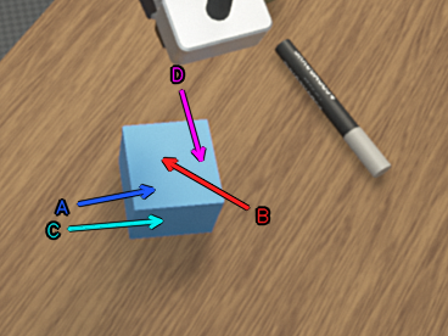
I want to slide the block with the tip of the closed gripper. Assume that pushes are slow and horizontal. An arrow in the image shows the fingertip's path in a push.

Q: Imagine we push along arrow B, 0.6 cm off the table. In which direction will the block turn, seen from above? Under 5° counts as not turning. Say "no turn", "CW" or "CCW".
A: CCW
